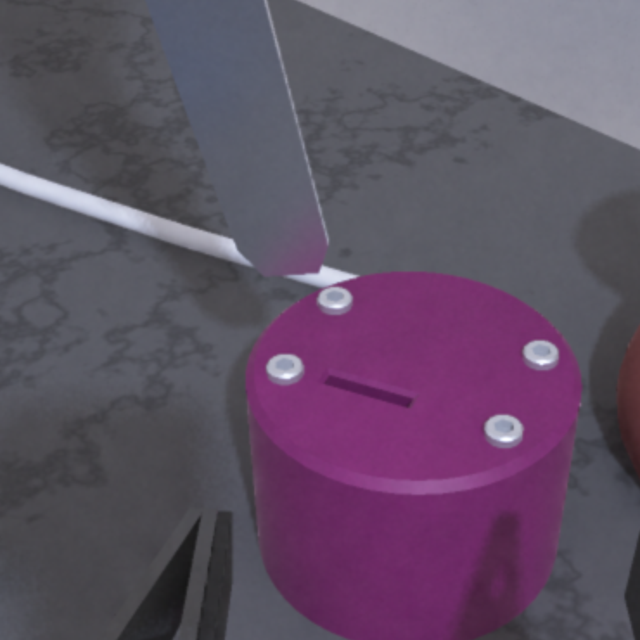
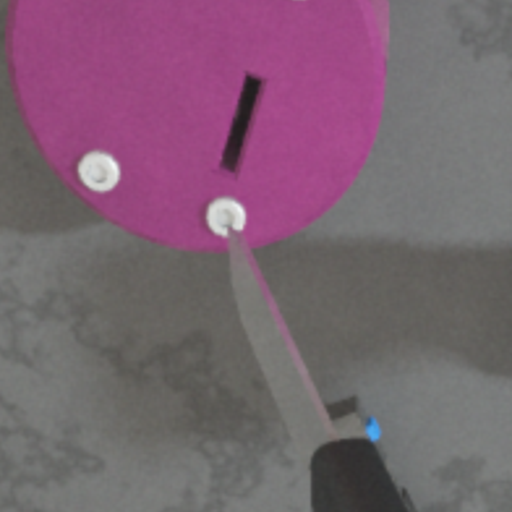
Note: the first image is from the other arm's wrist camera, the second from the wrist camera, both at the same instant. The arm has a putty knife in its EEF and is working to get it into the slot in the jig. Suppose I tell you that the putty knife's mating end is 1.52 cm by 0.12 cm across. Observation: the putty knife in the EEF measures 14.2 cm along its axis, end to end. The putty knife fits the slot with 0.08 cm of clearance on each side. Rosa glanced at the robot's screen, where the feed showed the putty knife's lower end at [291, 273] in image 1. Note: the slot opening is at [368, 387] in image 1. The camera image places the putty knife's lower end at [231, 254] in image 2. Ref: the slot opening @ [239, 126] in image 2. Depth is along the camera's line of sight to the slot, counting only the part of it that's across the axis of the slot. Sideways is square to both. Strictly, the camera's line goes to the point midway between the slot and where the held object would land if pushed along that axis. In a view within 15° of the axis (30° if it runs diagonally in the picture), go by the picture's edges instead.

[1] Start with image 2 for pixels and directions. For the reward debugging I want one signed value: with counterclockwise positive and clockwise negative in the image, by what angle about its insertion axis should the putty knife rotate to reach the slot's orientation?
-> -20°
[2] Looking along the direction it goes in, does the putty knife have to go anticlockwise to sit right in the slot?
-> No
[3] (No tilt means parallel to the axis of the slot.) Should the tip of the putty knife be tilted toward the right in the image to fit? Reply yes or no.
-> yes
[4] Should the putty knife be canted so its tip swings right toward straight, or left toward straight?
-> Right
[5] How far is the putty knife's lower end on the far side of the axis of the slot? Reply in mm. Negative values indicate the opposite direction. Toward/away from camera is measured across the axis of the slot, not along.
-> 11.9
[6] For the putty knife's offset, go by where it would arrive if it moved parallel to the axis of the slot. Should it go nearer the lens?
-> Yes
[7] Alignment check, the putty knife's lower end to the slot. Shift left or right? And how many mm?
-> left, 5.3 mm
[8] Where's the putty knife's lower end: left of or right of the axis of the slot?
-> right
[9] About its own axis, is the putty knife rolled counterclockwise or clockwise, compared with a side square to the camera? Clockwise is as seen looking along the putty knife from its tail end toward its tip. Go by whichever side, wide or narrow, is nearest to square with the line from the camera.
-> clockwise
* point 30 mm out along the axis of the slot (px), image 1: [368, 254]
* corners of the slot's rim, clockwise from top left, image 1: [329, 371], [413, 394], [408, 404], [323, 380]
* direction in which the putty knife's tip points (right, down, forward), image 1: [0.10, 0.52, 0.85]
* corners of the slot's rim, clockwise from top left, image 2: [245, 75], [261, 82], [233, 174], [217, 169]
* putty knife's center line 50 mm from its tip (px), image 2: [306, 423]
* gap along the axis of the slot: 25.7 mm
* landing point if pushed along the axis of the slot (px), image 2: [247, 200]
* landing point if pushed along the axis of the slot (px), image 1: [297, 387]
